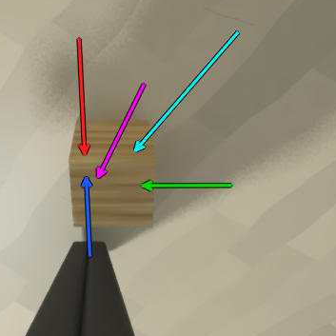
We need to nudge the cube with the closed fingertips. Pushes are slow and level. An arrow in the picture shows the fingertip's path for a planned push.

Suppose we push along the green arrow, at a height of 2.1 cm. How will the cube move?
It slides along with almost no turn.
